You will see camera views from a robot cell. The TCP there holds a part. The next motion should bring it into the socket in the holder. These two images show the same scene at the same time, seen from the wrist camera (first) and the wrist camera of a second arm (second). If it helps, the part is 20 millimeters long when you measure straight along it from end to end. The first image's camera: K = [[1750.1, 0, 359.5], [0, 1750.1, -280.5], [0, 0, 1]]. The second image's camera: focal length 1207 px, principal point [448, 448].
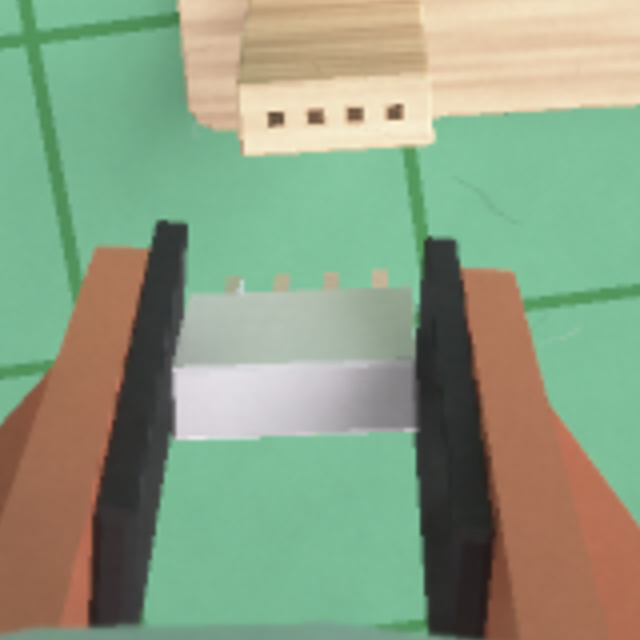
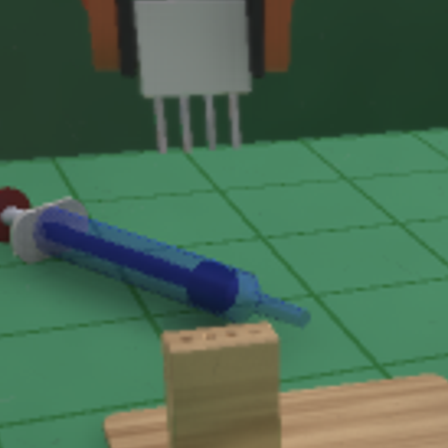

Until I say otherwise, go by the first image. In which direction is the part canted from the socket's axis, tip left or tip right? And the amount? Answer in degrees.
right, 1°
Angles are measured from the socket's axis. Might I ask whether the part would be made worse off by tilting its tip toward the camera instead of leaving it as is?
No
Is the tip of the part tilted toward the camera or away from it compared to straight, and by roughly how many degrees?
Away from the camera, 9°
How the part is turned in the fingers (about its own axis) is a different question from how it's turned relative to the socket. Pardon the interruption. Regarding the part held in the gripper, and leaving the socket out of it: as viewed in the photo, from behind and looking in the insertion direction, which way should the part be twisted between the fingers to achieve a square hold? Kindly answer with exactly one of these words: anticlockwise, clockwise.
clockwise
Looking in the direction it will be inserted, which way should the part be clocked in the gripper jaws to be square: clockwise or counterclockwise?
Clockwise
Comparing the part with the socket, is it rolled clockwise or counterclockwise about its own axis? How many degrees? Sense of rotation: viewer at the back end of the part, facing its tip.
clockwise, 1°
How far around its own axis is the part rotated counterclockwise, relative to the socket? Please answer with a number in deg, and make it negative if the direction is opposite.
-1
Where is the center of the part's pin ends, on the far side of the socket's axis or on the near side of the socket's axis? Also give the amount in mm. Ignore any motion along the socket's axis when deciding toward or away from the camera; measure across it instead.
0 mm
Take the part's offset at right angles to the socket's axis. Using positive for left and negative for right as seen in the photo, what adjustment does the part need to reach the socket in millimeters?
-2 mm
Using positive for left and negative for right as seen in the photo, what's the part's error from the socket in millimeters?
+2 mm
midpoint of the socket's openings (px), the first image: [334, 116]
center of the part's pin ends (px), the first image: [307, 279]
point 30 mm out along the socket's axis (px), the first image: [333, 292]
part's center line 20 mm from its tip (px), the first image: [294, 398]
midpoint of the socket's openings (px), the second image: [220, 335]
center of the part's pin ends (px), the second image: [200, 150]
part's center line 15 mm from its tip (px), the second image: [190, 40]
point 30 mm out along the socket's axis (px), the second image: [213, 145]
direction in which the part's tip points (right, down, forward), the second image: [0.01, 0.92, 0.38]
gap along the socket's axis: 29 mm
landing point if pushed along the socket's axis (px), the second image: [208, 334]
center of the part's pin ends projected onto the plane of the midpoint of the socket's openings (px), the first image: [313, 111]
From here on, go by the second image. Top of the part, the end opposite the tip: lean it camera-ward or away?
Camera-ward
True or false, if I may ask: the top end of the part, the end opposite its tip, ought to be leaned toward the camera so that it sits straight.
True
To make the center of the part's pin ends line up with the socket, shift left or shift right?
right
